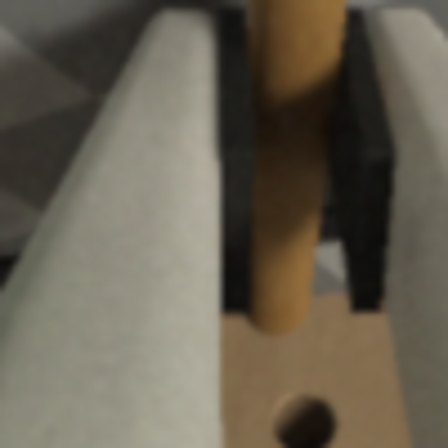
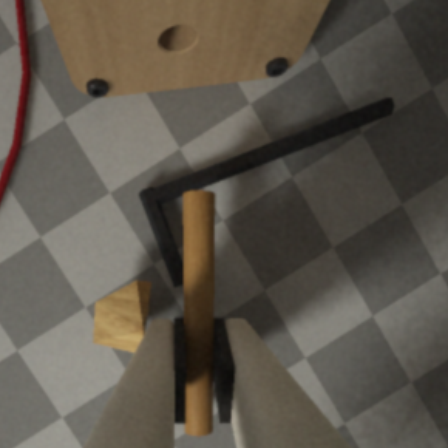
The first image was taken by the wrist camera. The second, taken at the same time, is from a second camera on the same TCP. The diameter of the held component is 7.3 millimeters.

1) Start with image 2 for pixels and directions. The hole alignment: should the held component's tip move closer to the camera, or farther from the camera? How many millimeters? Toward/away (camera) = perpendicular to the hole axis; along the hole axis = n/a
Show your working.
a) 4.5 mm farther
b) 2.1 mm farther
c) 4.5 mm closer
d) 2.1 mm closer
Image 2: tip at (199, 193), hole at (178, 40)
Image 1: tip at (275, 305), hole at (303, 424)
Let g be the gap along the axis, d the offset away from image 2's camera, and s the offset to the right in image 2
s ≈ 0.6 mm
In image 2 it looks 28.1 mm out along the axis: 0.84 g + 0.55 d = 28.1
In image 1 it looks 12.9 mm out along the axis: 0.28 g + 0.96 d + 0.07 s = 12.9
Solving: g = 30.5 mm, d = 4.5 mm
Answer: c
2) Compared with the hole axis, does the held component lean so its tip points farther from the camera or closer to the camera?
Closer
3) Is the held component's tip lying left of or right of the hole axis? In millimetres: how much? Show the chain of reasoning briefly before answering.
Tip at (199, 193), hole at (178, 40)
Gap along the axis ≈ 30.6 mm
Pushed straight in, it lands at (182, 53)
Its miss has a component of 2.6 px right
Scale that way ≈ 4.63 px/mm
Offset = 2.6 / 4.63 = 0.6 mm
Answer: 0.6 mm right
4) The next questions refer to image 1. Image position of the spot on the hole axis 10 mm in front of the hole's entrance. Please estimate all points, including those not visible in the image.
(298, 401)
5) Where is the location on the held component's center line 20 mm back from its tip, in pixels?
(282, 208)
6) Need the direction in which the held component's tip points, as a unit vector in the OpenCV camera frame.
[0.00, 0.59, 0.81]
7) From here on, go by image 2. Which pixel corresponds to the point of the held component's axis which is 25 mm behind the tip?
(199, 303)
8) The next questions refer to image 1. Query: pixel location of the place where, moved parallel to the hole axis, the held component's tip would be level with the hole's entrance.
(294, 390)
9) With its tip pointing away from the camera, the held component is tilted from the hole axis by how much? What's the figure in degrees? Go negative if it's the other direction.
-5
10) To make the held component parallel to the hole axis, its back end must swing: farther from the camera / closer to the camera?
Closer
